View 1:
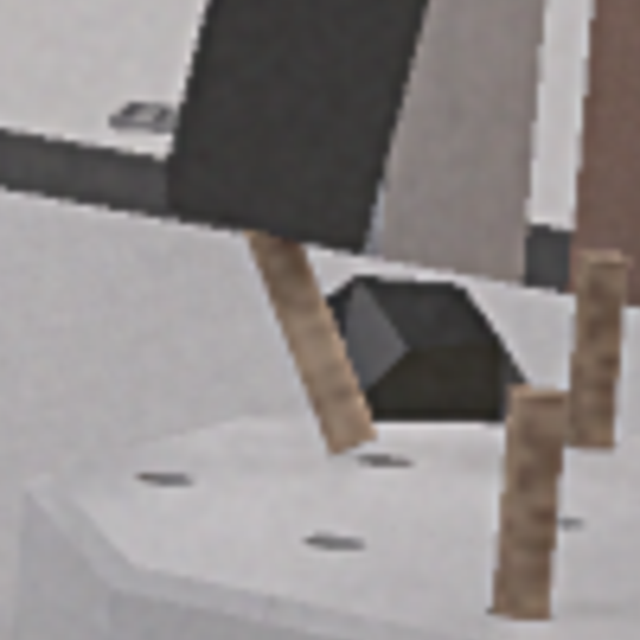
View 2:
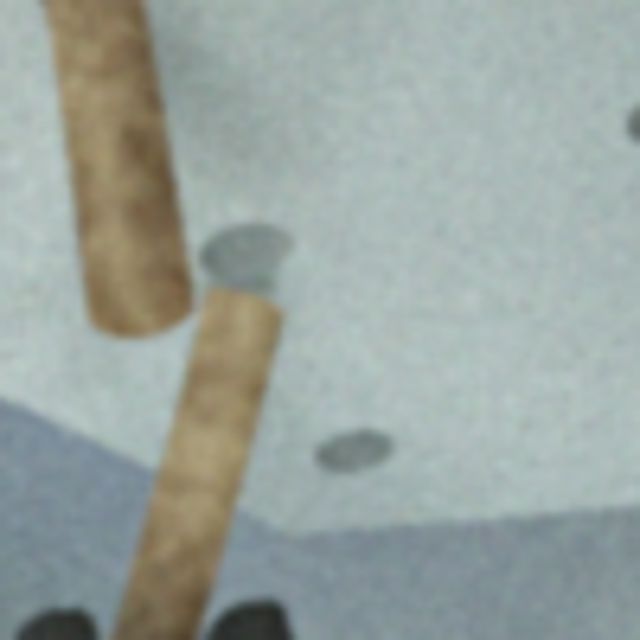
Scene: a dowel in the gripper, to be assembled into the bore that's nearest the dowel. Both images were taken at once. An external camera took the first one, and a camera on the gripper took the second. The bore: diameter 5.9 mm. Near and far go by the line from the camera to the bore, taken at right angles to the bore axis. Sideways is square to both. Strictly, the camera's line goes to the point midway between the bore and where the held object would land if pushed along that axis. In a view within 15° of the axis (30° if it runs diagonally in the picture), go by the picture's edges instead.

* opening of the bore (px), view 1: [384, 461]
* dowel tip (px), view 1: [354, 446]
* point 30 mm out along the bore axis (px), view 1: [409, 167]
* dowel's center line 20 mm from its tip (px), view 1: [282, 261]
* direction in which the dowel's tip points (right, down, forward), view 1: [0.37, 0.91, -0.18]
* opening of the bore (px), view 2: [245, 251]
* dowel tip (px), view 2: [245, 302]
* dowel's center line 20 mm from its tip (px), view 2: [158, 623]
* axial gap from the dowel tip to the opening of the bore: 1.4 mm
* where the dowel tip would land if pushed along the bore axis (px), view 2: [242, 283]
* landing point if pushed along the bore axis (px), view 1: [353, 461]
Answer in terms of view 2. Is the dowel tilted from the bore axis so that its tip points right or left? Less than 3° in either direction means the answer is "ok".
right
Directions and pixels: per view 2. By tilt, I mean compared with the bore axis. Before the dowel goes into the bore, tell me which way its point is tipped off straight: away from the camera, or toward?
Toward
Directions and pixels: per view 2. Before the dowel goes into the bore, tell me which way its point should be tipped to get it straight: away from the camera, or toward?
Away
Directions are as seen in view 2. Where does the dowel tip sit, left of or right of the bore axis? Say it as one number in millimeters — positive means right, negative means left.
-0.5
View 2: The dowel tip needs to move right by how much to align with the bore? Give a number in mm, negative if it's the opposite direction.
0.5
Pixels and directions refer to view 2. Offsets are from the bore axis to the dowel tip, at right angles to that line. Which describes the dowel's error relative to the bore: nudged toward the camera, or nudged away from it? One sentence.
It's nudged away from the camera.
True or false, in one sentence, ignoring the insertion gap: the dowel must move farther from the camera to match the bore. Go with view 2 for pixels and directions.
False, it must not move farther from the camera.
